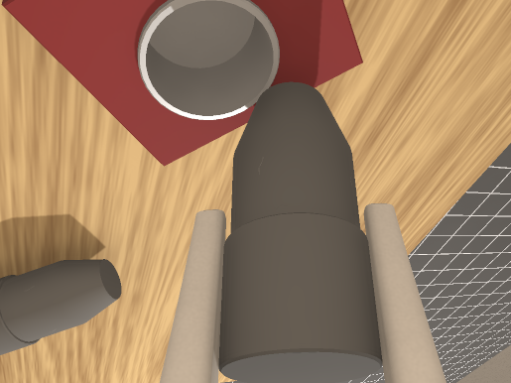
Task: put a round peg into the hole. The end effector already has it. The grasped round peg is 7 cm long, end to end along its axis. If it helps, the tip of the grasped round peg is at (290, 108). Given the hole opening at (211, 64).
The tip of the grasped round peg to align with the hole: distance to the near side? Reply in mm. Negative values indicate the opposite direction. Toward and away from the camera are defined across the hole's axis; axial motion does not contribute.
+18.8
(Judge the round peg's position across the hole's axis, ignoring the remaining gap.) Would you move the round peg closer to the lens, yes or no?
Yes
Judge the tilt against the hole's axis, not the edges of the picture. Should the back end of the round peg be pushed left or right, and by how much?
Right, 14°
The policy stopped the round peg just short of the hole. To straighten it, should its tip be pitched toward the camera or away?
Its tip should be pitched away from the camera.
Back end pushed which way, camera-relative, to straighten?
Toward the camera.
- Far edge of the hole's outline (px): (231, 111)
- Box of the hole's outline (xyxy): [145, 1, 273, 115]
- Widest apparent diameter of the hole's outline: 128 px
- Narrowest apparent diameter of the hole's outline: 115 px
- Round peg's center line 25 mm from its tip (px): (293, 184)
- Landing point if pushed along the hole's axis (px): (288, 102)
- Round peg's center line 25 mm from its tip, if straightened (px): (316, 173)
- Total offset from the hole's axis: 24.4 mm
